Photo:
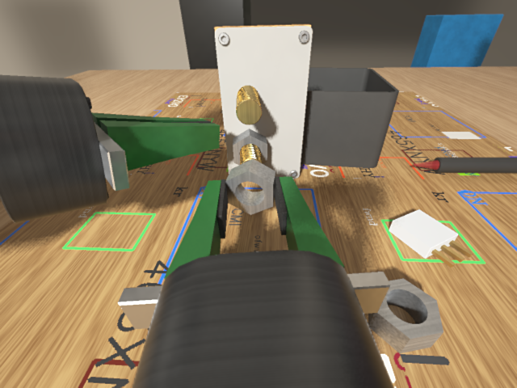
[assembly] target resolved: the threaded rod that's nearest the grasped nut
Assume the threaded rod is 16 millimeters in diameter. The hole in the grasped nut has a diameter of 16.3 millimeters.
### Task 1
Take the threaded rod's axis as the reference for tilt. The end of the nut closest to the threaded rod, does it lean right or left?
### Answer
It leans right.
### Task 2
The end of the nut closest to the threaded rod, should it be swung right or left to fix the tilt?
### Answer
It should be swung left.
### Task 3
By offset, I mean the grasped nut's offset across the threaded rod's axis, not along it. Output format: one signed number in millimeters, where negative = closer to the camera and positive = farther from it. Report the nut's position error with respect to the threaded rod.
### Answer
-6
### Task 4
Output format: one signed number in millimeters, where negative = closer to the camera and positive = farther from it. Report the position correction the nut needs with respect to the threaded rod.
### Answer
6
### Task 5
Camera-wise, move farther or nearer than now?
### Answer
Farther
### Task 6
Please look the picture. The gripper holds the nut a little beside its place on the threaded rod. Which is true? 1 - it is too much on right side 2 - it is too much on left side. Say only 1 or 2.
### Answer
1
